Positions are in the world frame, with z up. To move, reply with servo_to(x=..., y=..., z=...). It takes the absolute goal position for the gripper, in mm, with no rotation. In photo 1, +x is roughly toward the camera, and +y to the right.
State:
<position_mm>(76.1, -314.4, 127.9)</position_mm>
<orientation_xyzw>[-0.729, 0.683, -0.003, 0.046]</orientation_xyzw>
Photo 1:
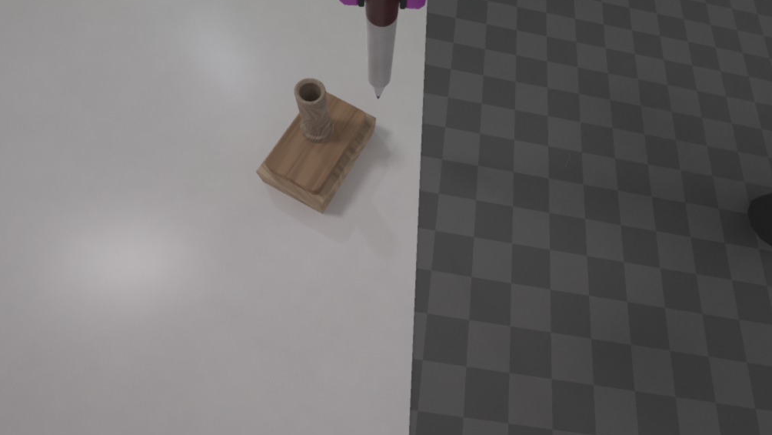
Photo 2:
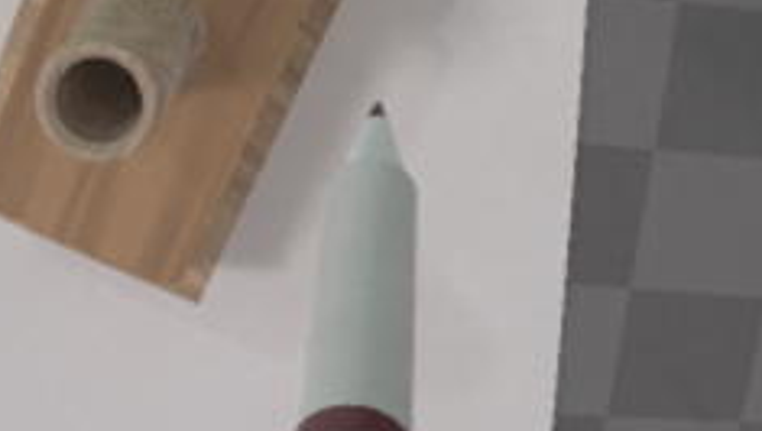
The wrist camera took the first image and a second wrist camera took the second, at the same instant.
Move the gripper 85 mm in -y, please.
servo_to(x=76.1, y=-399.4, z=127.9)
